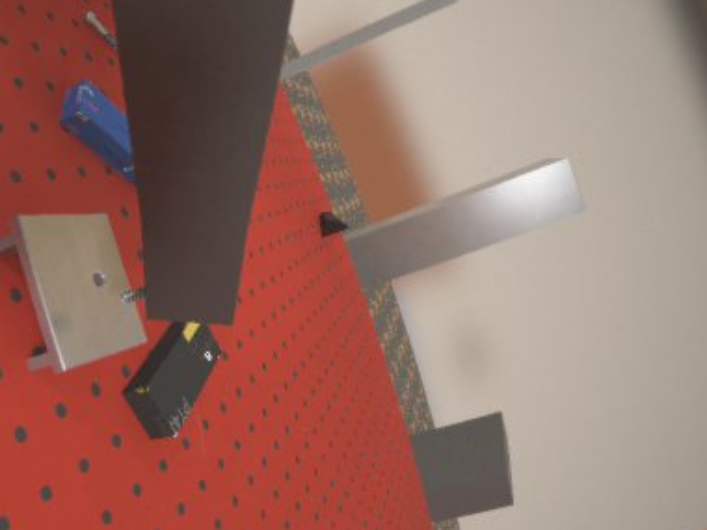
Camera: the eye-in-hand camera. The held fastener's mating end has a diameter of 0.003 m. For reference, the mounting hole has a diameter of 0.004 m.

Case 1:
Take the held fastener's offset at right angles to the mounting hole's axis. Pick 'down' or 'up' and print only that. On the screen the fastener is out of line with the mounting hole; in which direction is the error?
down

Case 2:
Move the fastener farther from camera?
Yes

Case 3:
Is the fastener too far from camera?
No

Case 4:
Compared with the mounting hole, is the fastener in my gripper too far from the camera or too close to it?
It's too close to the camera.
